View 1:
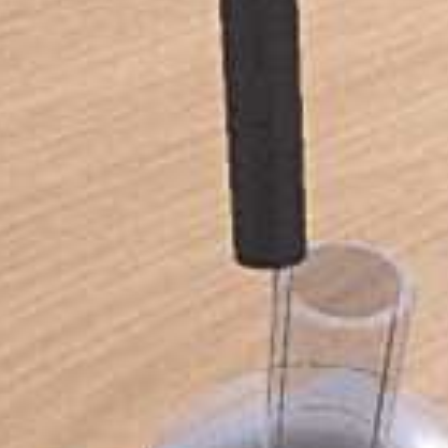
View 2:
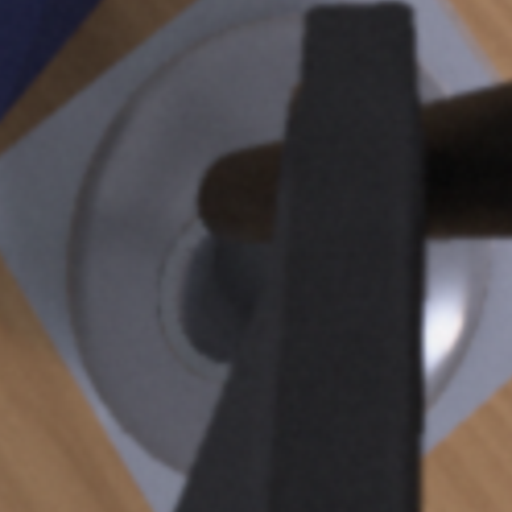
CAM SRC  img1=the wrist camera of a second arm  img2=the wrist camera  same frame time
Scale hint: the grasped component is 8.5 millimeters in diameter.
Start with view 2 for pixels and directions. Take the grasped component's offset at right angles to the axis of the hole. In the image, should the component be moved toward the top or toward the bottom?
Bottom

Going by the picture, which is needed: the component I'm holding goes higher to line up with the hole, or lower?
lower

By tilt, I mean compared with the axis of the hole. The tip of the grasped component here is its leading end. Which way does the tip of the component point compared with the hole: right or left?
Left

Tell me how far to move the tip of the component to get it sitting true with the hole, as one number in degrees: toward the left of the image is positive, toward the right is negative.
-16°

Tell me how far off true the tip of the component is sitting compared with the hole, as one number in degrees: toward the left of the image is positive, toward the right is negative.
16°

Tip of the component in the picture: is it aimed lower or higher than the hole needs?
lower

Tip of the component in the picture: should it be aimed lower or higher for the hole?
higher
